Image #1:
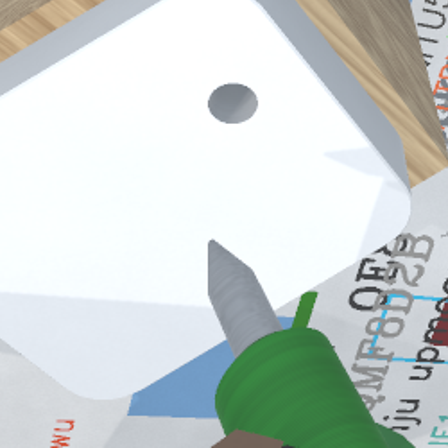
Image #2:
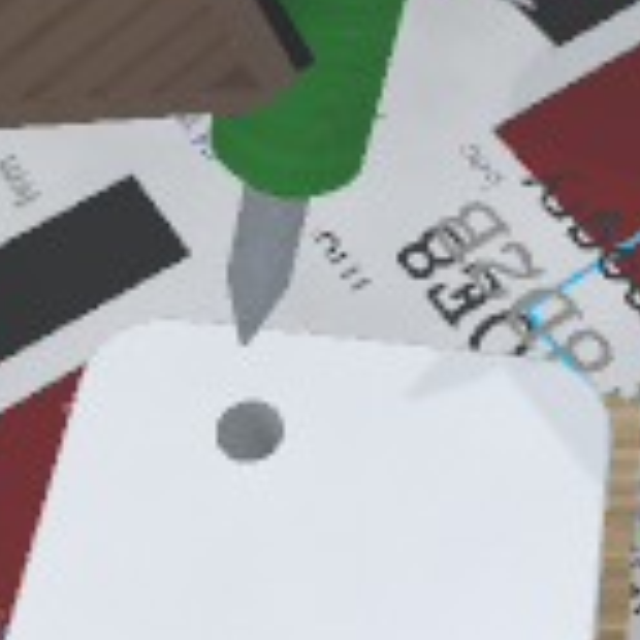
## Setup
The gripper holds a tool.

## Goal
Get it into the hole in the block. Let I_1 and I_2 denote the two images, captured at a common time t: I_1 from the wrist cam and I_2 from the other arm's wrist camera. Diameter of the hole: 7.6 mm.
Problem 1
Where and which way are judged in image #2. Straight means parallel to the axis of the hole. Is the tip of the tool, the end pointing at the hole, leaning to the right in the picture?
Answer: No

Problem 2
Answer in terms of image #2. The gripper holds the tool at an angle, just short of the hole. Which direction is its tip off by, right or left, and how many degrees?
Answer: Left, 18 degrees

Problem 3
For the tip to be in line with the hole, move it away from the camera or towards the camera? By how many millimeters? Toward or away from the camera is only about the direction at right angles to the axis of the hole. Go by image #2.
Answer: away, 4.2 mm

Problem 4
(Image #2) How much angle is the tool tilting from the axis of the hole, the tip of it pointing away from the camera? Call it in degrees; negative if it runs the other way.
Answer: -12
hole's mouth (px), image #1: (233, 103)
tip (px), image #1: (211, 242)
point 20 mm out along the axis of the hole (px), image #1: (221, 180)
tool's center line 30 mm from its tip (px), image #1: (293, 414)
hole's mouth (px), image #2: (249, 431)
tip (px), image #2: (244, 342)
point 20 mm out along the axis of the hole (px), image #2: (226, 346)
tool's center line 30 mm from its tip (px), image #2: (298, 95)
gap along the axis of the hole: 27.2 mm
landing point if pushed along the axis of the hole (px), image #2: (274, 459)
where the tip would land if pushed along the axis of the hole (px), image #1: (229, 127)

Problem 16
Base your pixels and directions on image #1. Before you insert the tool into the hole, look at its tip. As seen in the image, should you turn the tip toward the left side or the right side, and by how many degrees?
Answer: The right side, 21 degrees

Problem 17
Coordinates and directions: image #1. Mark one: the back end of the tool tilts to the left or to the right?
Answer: right
